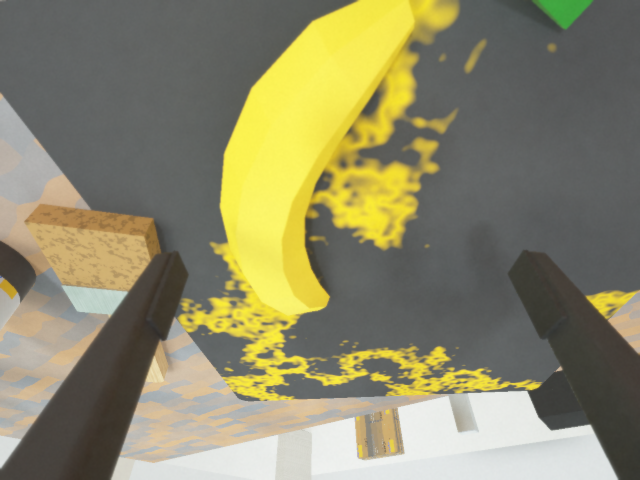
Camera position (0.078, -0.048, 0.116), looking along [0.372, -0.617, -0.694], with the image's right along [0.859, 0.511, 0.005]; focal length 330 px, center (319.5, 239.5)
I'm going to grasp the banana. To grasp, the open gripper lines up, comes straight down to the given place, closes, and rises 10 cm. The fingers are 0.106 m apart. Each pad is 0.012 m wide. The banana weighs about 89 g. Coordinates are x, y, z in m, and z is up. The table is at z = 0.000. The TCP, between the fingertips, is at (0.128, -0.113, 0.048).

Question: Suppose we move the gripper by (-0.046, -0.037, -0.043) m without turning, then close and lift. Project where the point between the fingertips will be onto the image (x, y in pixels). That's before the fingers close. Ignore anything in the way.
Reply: (206, 197)

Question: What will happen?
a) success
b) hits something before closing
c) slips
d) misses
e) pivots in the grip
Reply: a

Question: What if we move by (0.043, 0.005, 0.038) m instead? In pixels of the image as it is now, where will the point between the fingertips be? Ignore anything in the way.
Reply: (495, 405)

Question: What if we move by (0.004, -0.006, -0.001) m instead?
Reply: (347, 274)
